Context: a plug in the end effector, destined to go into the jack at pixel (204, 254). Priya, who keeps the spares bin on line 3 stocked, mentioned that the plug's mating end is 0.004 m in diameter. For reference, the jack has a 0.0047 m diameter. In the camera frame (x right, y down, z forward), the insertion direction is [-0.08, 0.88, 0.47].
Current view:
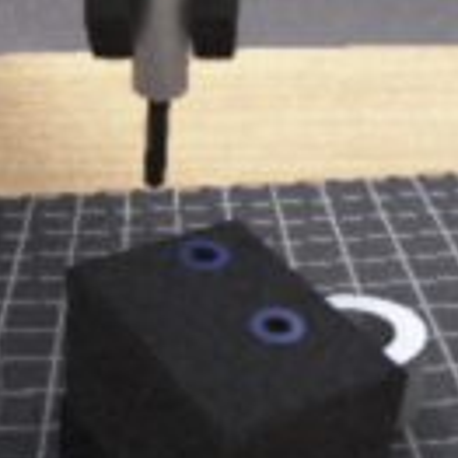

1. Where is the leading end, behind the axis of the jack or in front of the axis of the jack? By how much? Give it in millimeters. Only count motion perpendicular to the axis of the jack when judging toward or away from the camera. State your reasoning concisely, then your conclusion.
Leading end at (154, 184), jack at (204, 254)
Gap along the axis ≈ 8.6 mm
Pushed straight in, it lands at (151, 226)
Its miss has a component of 23.9 px away from the viewer
Scale that way ≈ 3.29 px/mm
Offset = 23.9 / 3.29 = 7.3 mm
=> 7.3 mm behind
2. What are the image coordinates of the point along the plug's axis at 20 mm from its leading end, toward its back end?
(160, 77)
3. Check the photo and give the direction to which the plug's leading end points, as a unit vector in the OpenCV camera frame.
[-0.07, 0.90, 0.43]
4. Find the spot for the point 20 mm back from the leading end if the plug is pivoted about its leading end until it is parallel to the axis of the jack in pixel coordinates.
(161, 79)
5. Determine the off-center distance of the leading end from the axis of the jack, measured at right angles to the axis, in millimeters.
11.8
